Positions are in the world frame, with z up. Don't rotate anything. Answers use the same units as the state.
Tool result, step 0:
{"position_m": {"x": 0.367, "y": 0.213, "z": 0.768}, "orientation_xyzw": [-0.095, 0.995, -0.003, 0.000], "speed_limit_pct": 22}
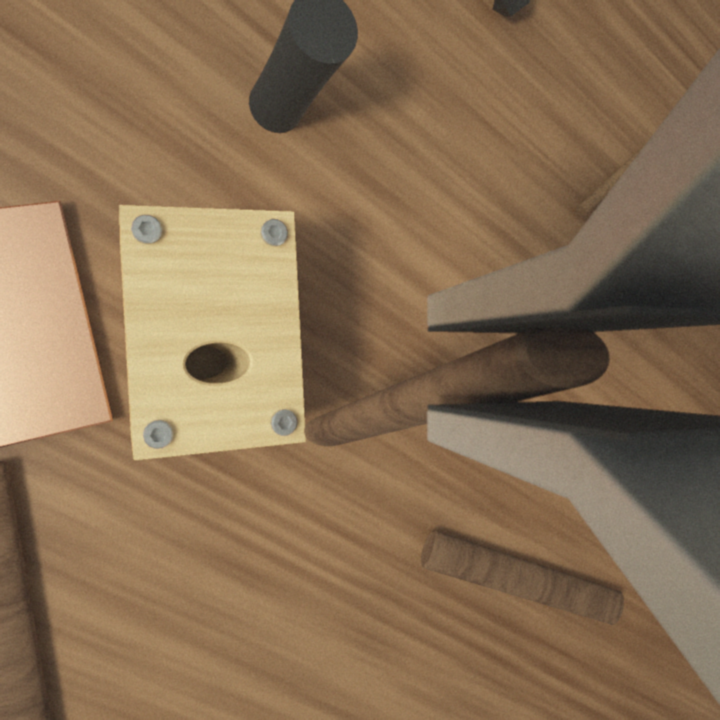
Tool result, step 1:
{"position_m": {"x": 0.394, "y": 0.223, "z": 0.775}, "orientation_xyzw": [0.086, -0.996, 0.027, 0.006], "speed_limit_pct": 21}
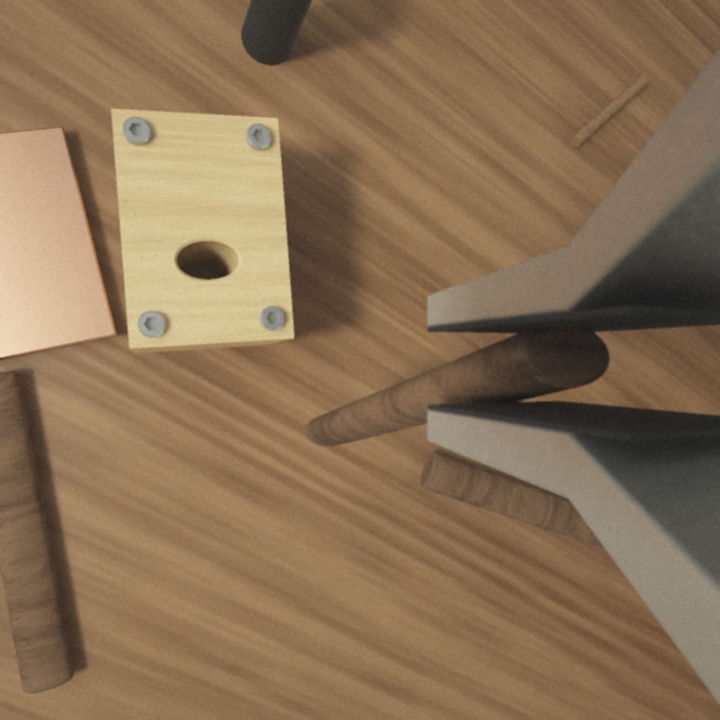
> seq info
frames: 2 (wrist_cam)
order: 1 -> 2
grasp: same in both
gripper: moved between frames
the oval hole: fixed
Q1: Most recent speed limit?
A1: 21%
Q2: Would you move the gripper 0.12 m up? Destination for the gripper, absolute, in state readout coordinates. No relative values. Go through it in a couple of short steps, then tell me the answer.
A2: Now at {"x": 0.394, "y": 0.223, "z": 0.775}
Move by {"x": 0.000, "y": 0.000, "z": 0.120}
x: 0.394 + 0.000 = 0.394
y: 0.223 + 0.000 = 0.223
z: 0.775 + 0.120 = 0.895
Final answer: {"x": 0.394, "y": 0.223, "z": 0.895}
